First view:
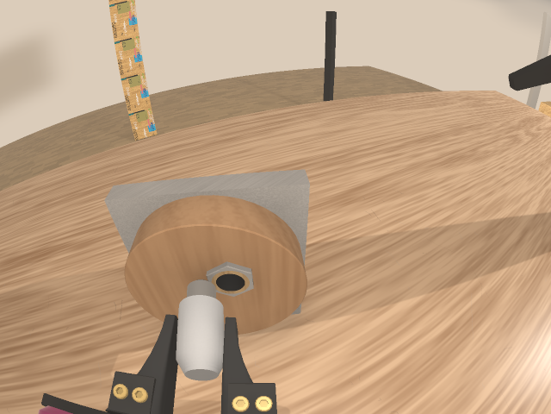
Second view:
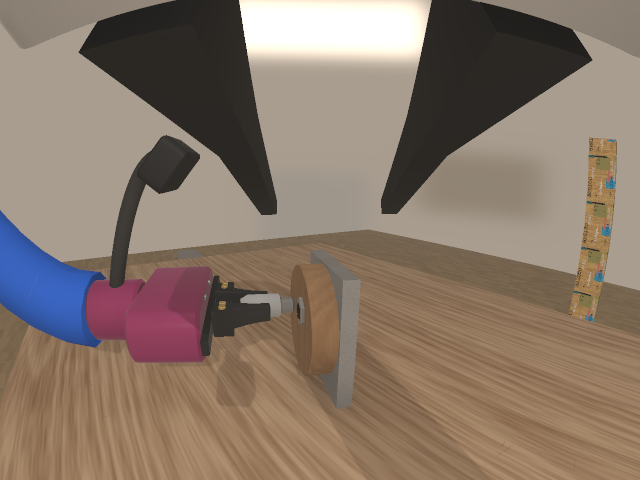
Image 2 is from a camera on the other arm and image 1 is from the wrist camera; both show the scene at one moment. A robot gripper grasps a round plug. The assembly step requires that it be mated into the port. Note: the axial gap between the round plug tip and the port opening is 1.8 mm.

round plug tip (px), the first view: (201, 285)
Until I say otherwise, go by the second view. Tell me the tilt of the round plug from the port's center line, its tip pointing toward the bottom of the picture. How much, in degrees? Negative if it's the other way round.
0.1
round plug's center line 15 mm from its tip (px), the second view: (277, 305)
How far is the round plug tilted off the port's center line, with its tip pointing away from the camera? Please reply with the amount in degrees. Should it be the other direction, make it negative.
4.4
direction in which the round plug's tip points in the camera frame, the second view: [0.95, -0.02, 0.31]
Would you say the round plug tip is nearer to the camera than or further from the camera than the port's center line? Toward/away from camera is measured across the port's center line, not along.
further
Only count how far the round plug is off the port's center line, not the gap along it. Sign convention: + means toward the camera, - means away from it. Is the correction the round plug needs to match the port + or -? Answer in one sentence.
The correction is +.
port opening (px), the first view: (230, 282)
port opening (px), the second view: (298, 311)
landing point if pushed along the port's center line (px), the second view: (295, 304)
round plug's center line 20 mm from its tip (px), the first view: (201, 318)
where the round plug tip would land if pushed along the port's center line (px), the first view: (201, 282)
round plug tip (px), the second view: (293, 304)
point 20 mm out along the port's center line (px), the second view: (275, 312)
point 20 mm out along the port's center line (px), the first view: (229, 316)
